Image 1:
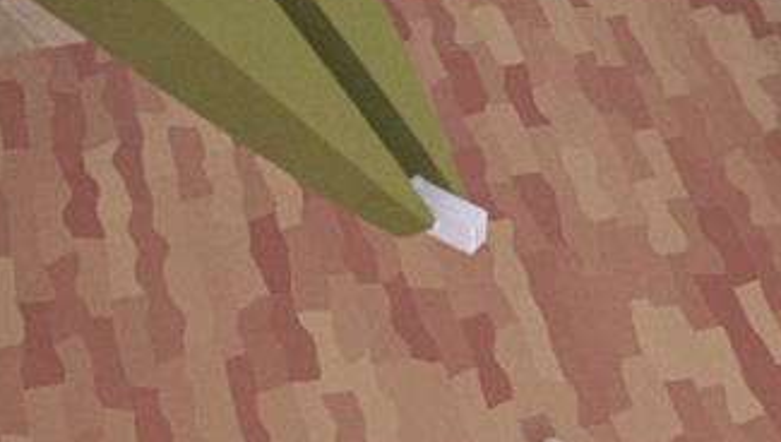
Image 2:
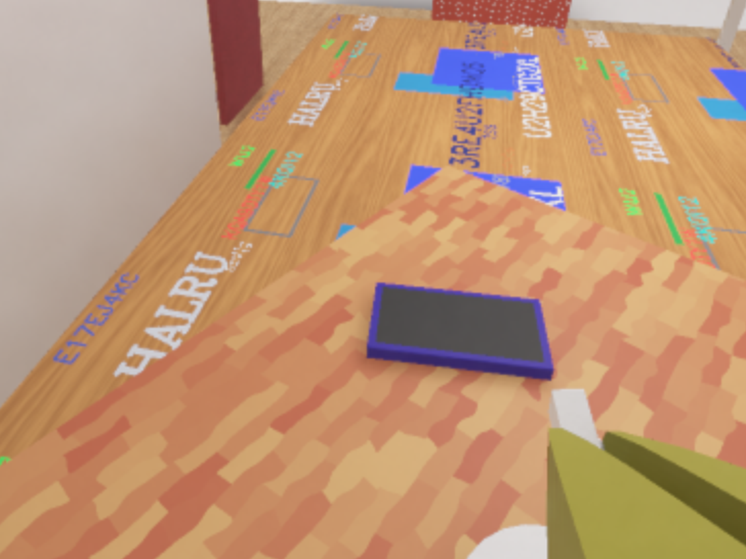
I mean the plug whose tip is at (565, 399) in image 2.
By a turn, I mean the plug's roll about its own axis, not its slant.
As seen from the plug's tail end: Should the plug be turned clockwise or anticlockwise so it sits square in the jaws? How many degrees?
8.1° clockwise
